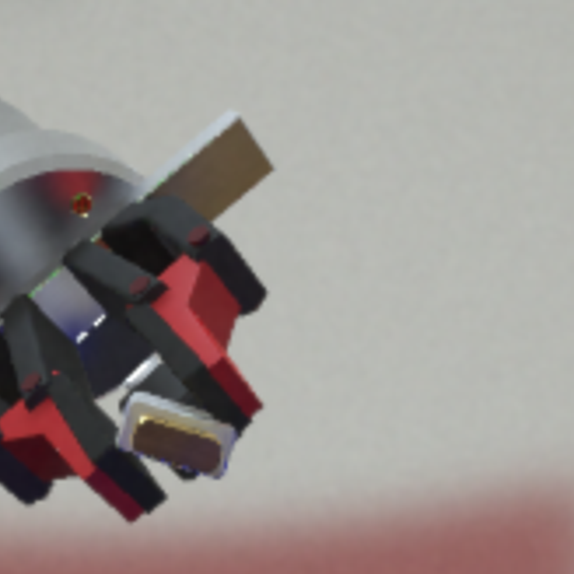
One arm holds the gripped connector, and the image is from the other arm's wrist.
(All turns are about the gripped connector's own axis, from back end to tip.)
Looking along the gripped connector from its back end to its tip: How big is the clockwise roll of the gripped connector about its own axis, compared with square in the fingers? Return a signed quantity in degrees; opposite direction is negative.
31

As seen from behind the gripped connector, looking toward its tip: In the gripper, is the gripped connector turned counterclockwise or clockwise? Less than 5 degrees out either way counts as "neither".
clockwise

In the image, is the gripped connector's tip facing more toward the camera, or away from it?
toward

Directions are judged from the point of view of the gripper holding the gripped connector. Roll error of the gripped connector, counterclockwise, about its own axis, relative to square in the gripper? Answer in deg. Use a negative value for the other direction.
-31
